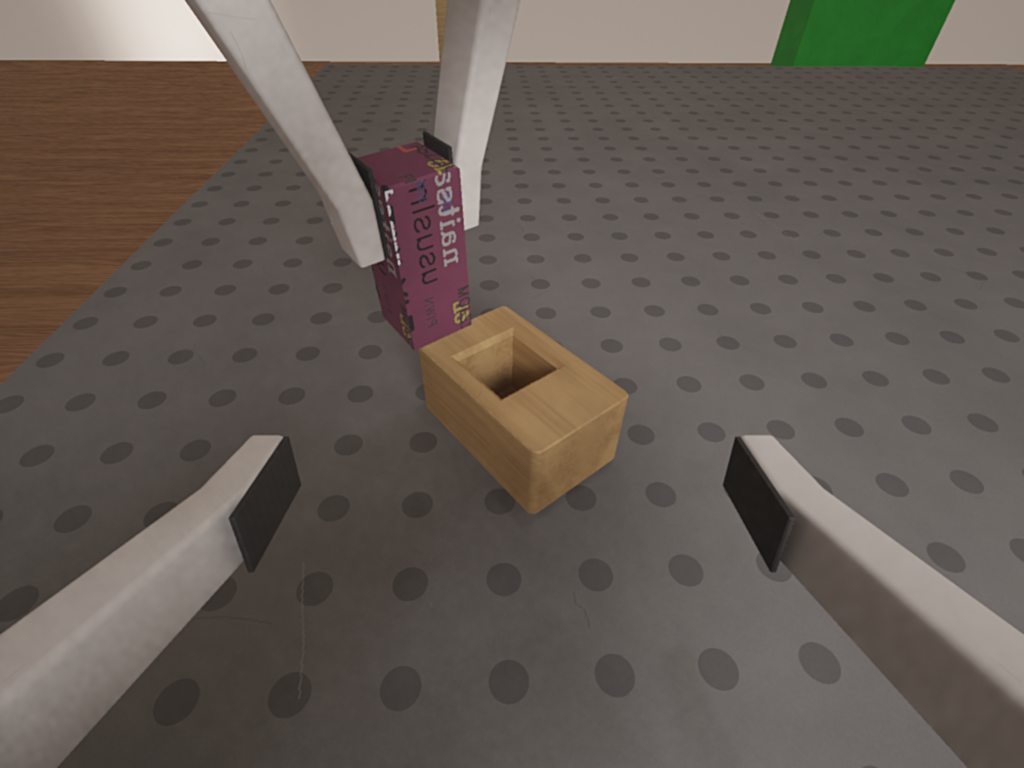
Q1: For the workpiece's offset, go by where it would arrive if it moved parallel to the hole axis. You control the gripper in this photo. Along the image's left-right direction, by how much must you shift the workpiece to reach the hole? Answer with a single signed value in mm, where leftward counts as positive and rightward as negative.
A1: -26.3 mm
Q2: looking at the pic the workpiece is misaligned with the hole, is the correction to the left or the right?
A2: to the right
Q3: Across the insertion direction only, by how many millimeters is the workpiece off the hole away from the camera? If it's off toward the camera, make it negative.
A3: -3.7 mm
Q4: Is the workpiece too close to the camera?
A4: Yes.
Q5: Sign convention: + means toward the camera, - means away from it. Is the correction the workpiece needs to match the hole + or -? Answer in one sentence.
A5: The correction is -.
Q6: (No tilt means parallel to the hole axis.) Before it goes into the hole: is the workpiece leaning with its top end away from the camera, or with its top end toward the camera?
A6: toward
